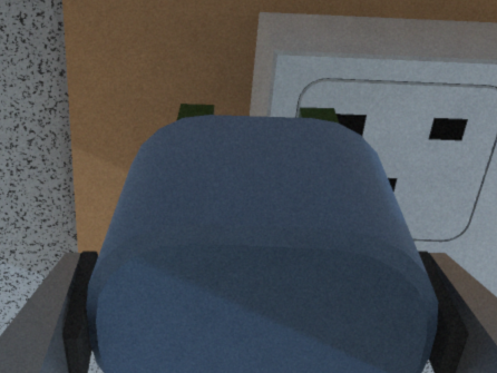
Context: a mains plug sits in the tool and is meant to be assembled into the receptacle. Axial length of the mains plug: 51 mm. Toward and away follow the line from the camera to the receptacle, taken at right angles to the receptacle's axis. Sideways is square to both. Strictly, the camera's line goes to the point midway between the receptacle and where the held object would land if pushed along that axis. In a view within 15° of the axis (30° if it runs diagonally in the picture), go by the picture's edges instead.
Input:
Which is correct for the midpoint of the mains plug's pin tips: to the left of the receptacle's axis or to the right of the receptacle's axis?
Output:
left

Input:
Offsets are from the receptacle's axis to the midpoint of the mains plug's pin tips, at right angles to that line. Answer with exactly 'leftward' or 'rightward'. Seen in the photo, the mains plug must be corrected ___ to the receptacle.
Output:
rightward

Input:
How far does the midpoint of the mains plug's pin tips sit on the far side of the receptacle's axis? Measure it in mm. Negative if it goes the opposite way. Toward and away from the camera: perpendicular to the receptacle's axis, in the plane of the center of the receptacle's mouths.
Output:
-22.3

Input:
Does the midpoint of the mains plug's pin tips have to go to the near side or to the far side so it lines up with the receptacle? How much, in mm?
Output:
far side, 22.3 mm

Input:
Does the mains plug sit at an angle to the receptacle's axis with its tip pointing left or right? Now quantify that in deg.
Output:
right, 3.8 deg

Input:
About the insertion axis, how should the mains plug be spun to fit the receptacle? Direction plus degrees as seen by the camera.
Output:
CW 2.4°

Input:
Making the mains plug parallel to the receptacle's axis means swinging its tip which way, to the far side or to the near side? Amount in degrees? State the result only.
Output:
near side, 2.2 deg

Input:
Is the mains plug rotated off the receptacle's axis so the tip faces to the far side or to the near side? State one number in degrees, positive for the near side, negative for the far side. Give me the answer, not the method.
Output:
-2.2

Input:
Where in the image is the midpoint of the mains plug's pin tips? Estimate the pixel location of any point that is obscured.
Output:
(253, 160)

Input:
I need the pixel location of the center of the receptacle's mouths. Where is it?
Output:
(388, 166)

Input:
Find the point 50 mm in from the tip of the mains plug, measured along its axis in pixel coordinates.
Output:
(257, 336)

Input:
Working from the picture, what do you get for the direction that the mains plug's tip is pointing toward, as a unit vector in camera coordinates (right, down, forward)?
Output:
[0.08, -0.51, 0.86]

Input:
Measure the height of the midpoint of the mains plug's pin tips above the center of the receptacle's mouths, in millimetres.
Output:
15.6 mm

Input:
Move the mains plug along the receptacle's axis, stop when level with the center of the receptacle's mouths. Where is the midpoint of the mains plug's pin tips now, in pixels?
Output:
(247, 127)
